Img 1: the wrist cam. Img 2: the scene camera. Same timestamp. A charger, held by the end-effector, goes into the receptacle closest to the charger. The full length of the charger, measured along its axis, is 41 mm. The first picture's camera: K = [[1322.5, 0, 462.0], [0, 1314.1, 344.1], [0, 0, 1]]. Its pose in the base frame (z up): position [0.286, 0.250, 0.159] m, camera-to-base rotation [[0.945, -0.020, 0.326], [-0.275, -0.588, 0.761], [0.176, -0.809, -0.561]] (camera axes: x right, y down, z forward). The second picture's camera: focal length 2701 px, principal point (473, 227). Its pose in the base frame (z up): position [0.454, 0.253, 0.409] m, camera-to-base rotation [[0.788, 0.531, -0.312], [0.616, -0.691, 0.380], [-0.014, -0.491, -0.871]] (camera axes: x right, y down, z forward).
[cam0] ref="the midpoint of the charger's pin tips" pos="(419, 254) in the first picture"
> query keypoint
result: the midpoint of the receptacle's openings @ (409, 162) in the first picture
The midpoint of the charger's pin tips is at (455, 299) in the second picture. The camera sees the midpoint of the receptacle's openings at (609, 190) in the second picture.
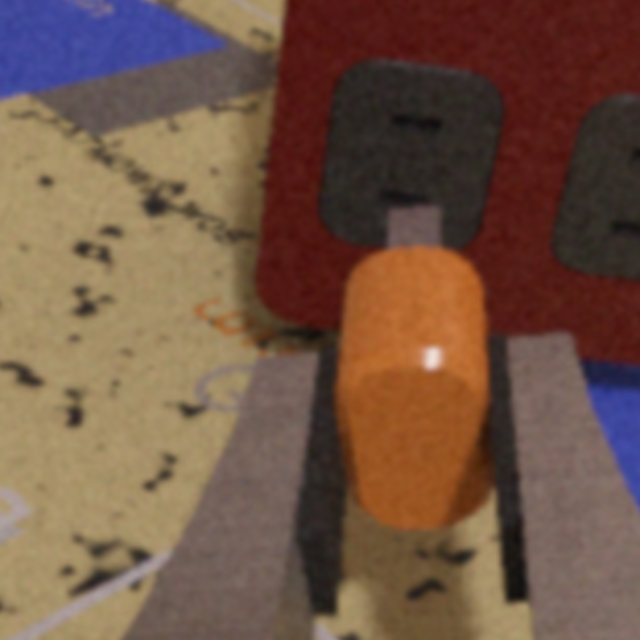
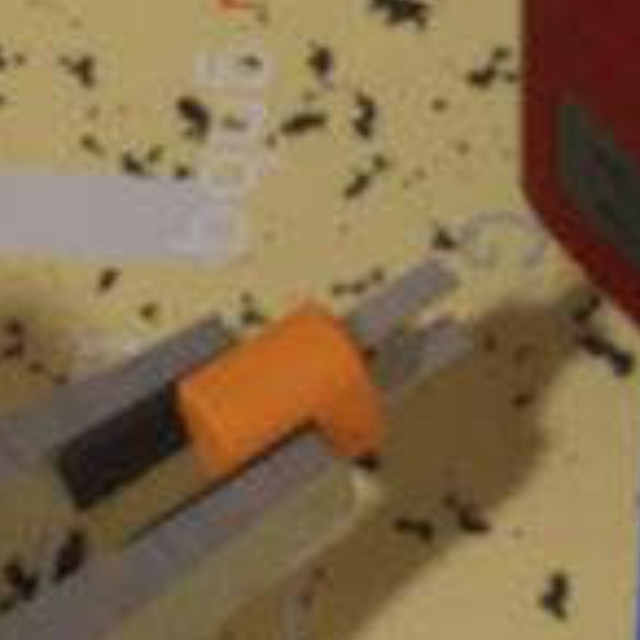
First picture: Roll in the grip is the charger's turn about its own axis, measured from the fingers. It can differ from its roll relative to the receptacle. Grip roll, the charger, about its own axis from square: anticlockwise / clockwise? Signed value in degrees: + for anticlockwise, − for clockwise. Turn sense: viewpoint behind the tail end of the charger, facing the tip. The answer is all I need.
0
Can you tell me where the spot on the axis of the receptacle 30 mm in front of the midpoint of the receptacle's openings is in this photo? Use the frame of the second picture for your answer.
(447, 305)
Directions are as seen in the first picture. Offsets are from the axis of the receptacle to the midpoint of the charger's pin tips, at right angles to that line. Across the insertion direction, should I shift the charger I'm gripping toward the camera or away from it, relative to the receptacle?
I should shift it away from the camera.
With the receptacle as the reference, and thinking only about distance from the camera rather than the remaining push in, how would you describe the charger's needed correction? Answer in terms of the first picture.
Further from the camera
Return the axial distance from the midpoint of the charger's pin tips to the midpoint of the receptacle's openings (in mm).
28.9 mm
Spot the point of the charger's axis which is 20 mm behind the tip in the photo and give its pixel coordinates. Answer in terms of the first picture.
(418, 339)
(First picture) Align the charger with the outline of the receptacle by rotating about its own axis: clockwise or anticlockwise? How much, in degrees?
Clockwise, 15°
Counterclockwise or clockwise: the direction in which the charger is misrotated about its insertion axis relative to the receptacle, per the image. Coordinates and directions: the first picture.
counterclockwise
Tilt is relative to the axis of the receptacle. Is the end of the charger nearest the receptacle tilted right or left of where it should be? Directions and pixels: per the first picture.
right
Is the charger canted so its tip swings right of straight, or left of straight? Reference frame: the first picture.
Right
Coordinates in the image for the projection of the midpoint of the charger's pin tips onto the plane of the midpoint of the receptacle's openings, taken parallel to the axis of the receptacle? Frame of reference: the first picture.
(415, 153)
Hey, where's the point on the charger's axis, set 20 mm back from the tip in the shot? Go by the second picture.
(339, 374)
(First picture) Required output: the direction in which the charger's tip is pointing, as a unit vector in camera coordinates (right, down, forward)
[-0.02, -0.56, 0.83]
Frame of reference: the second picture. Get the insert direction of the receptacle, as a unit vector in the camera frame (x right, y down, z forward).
[0.78, -0.55, 0.30]
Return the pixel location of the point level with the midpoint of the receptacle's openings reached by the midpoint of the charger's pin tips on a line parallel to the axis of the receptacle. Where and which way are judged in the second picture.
(612, 187)
